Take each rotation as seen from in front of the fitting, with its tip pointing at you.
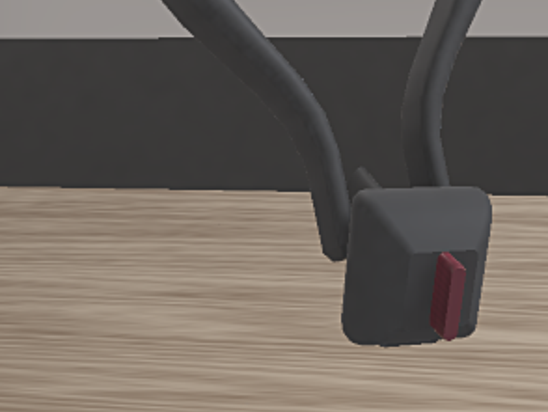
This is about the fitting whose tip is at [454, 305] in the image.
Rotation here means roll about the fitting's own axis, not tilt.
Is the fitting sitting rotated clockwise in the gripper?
Yes
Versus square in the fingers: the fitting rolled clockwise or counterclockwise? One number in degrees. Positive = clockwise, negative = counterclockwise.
7
